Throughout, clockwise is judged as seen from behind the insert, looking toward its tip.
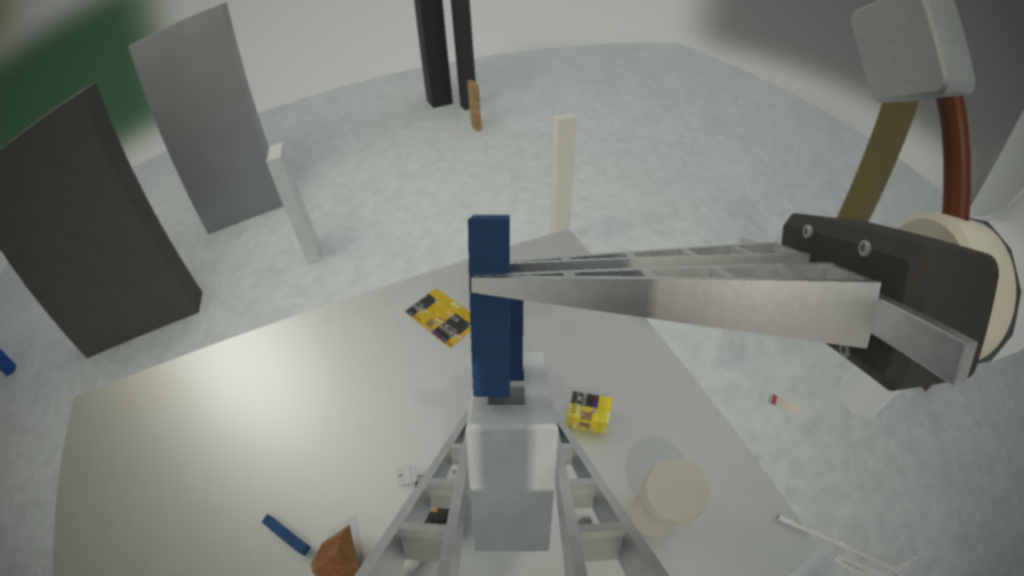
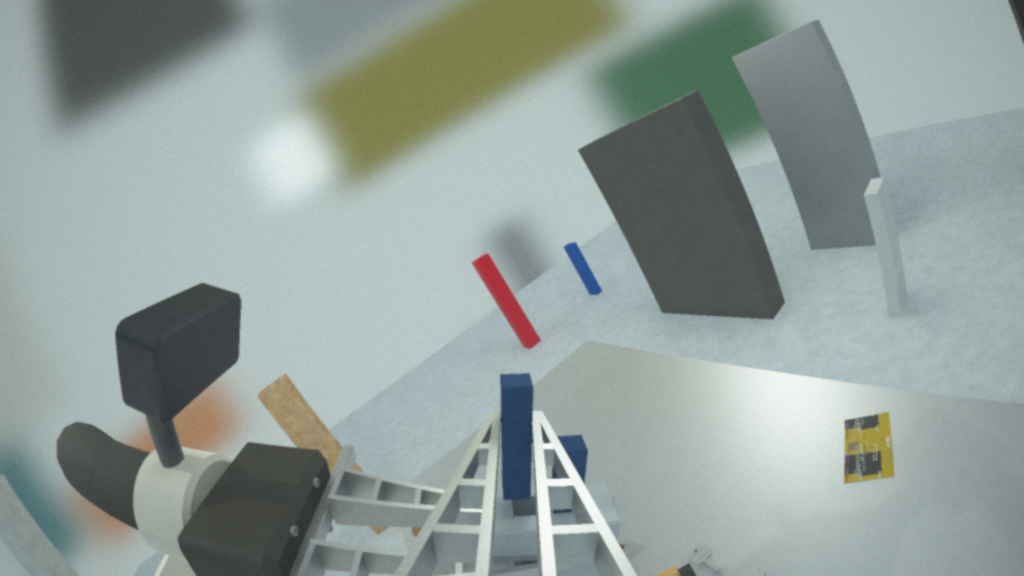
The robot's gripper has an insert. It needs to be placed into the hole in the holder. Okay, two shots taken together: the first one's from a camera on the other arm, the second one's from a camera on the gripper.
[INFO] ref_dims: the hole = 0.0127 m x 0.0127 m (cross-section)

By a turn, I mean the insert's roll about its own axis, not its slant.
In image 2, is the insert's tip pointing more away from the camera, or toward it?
Away
